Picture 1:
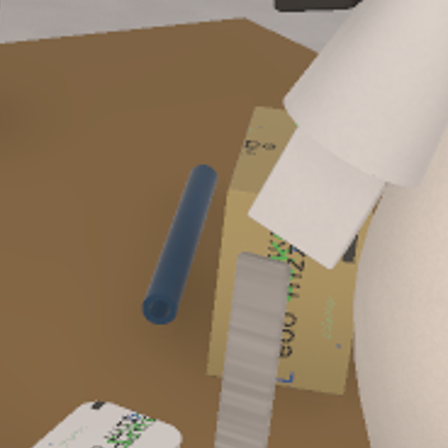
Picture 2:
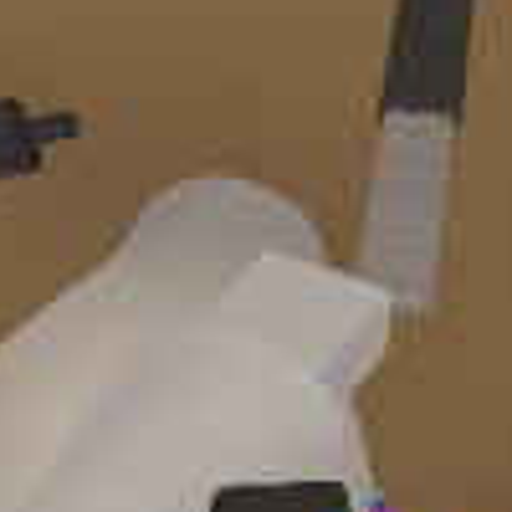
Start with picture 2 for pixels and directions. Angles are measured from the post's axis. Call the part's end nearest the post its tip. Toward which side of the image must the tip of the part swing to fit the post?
Left
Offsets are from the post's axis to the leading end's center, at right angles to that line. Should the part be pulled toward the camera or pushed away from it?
pushed
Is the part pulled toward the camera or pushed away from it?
pulled
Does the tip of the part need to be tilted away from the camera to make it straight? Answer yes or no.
yes
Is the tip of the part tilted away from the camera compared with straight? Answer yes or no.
no
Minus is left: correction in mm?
6.2 mm
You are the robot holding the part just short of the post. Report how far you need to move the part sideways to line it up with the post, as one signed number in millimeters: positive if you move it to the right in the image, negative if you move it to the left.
+6.2 mm
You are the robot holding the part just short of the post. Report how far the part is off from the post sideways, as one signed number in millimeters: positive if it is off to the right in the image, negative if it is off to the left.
-6.2 mm
